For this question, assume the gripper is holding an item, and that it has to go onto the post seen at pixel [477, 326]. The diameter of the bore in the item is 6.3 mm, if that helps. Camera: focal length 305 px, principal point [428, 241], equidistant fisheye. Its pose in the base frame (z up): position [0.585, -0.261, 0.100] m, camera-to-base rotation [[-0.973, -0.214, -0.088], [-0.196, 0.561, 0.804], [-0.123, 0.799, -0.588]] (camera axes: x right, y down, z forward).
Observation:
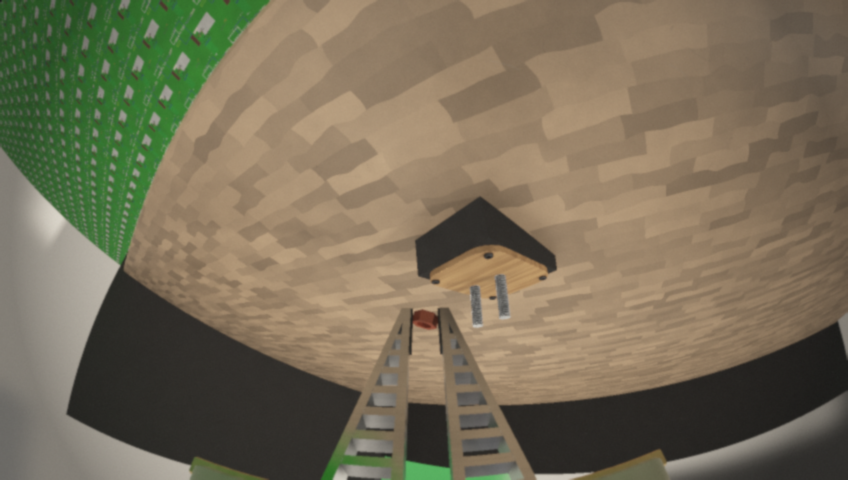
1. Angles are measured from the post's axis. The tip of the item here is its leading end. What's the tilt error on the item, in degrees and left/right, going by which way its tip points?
15° right
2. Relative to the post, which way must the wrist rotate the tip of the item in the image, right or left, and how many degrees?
Left, 15 degrees
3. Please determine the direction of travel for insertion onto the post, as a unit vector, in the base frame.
[0.16, -0.08, -0.98]
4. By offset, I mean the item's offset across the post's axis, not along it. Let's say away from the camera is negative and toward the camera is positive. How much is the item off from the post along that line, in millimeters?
+33 mm
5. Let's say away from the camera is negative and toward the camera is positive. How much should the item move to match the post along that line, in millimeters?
-33 mm
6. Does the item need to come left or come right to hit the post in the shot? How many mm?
Right, 24 mm
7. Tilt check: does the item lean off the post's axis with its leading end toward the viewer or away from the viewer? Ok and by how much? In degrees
away, 6 degrees
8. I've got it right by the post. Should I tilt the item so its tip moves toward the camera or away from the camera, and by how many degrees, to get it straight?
Tip toward the camera, 6°
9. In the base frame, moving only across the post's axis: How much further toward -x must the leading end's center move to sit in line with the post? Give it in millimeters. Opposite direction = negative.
32
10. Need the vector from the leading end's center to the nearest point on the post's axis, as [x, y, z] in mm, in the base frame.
[-31.7, 24.9, -7.2]
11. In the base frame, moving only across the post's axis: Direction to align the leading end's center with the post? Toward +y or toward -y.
+y
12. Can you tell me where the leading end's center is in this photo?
[426, 314]
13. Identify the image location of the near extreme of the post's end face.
[478, 324]
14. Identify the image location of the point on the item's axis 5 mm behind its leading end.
[423, 324]
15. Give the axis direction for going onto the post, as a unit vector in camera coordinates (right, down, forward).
[-0.02, -0.87, 0.50]
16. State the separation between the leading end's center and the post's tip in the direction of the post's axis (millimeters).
2 mm
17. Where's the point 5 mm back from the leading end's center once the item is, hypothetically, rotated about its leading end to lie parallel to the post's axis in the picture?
[427, 325]
